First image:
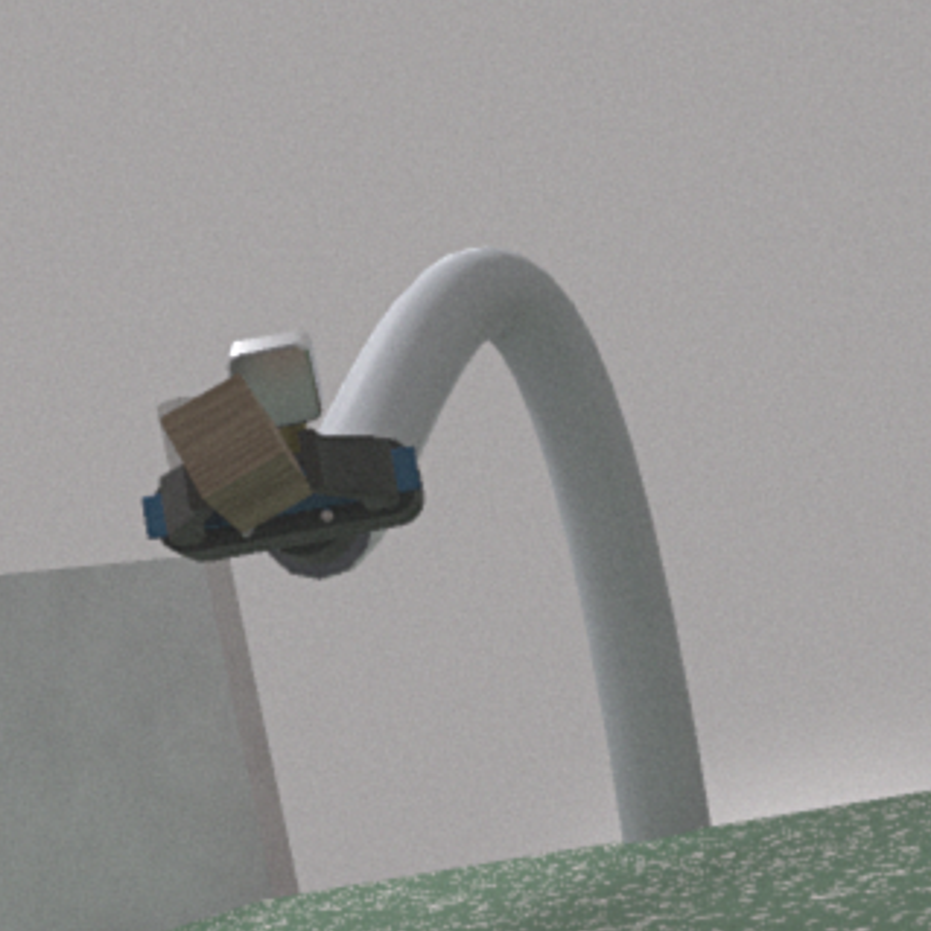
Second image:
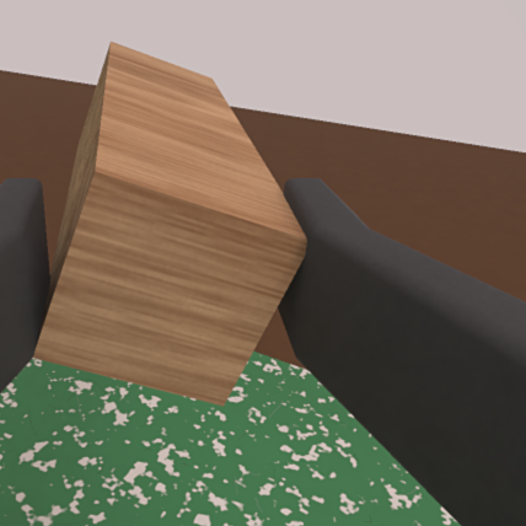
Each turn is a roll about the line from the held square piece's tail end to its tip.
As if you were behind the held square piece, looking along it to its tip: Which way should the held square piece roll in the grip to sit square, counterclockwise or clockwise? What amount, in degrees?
Counterclockwise, 20 deg
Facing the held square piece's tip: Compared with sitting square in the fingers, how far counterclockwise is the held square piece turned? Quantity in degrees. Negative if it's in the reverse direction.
20
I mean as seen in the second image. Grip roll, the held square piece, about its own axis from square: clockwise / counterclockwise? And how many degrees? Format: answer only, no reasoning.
Clockwise, 20 deg
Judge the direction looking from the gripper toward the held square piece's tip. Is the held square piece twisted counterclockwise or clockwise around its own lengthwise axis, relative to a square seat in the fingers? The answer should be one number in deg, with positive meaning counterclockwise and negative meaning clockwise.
-20
